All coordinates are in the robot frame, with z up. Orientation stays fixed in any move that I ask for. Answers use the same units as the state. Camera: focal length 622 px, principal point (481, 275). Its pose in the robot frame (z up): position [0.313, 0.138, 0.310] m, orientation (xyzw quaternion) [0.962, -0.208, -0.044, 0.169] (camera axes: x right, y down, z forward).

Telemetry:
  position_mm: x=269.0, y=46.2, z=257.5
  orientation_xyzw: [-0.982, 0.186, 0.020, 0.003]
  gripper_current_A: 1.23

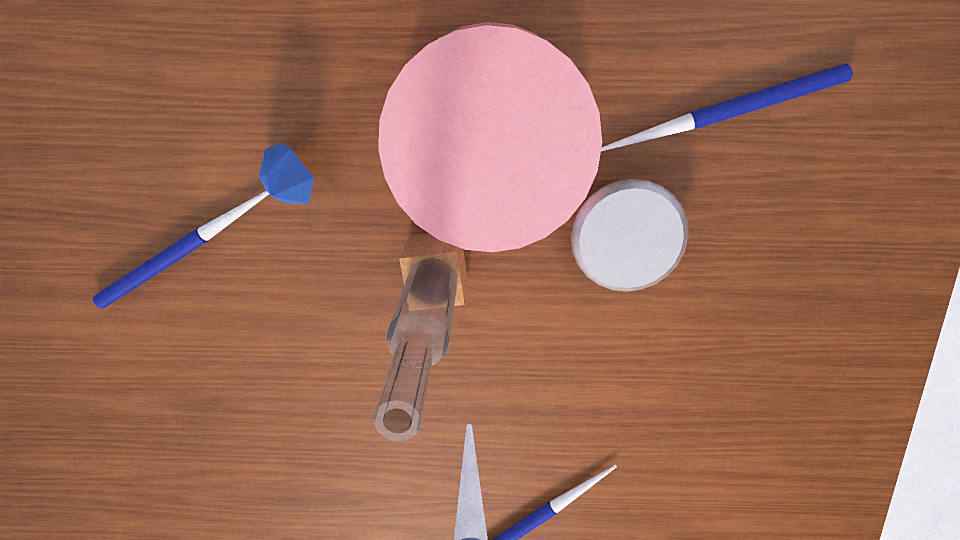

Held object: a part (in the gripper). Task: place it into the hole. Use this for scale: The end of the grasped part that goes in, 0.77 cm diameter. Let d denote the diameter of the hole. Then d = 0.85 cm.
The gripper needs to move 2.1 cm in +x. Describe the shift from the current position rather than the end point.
x=21.0, y=0.0, z=0.0
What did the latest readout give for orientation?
[-0.982, 0.186, 0.020, 0.003]
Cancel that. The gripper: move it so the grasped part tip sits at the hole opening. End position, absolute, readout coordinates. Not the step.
x=248.3, y=52.2, z=250.4
